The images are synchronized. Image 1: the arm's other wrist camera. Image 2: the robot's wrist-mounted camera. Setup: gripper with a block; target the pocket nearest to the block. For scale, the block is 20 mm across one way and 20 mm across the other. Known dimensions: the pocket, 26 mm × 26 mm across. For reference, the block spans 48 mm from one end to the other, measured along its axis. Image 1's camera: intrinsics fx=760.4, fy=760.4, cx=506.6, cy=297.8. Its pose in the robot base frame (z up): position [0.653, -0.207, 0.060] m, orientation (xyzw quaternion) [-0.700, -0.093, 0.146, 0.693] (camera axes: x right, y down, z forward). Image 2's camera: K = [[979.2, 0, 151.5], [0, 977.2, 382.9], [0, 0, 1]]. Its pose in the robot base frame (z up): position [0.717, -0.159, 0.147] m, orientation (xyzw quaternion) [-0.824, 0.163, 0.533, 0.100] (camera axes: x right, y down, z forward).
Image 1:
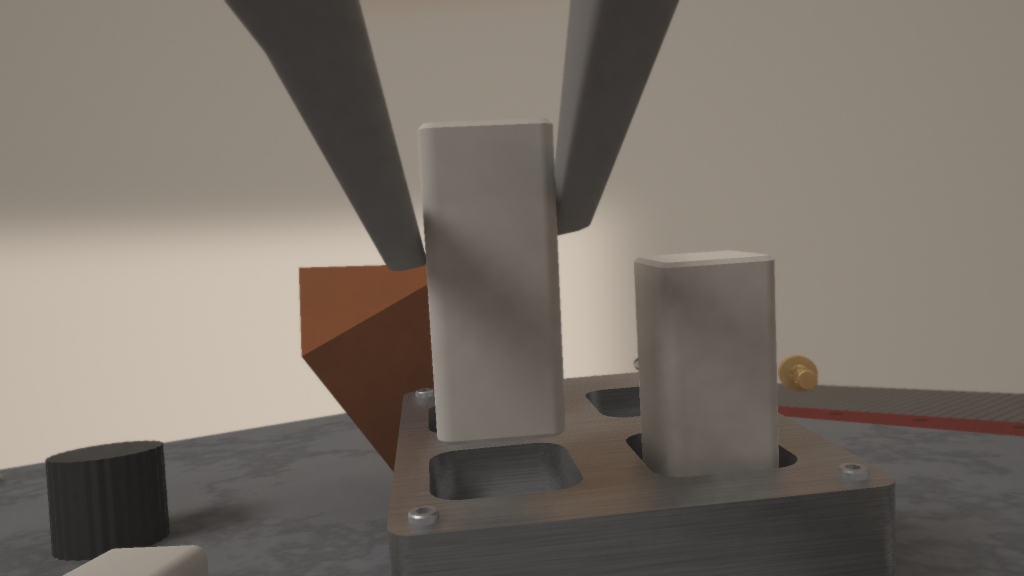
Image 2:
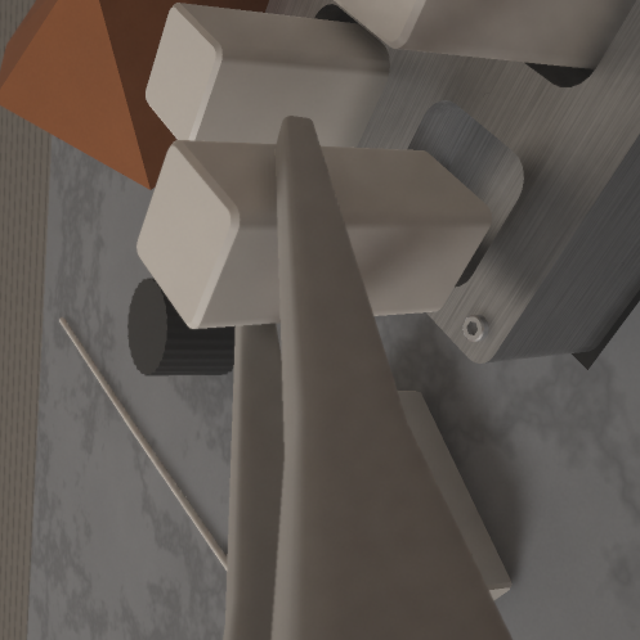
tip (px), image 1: (497, 424)
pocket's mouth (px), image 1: (502, 468)
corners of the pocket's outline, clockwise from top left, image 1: (428, 452), (561, 440), (589, 487), (429, 503)
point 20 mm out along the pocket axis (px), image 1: (494, 358)
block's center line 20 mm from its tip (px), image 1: (491, 304)
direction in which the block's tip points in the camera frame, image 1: [0.05, 0.99, 0.12]
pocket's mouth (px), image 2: (447, 194)
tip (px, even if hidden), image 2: (430, 231)
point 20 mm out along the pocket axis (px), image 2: (358, 193)
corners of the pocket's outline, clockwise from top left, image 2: (437, 88), (535, 169), (457, 300), (374, 214)
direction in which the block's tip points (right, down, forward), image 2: [0.86, -0.09, 0.50]
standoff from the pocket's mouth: 10.9 mm
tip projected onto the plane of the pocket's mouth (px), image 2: (478, 230)
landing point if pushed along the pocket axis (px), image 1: (501, 487)
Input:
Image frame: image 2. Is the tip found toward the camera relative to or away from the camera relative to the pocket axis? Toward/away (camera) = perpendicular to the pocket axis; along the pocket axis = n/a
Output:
toward
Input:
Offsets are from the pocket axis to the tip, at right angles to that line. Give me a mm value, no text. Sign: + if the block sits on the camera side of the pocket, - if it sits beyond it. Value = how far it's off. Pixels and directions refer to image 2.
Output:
7.2
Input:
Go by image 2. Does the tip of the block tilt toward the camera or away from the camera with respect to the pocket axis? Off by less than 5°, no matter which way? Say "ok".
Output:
ok
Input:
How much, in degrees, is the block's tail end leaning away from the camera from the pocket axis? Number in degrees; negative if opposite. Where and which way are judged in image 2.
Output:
-1
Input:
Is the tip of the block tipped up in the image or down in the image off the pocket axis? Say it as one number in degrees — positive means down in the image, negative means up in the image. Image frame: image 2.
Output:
0
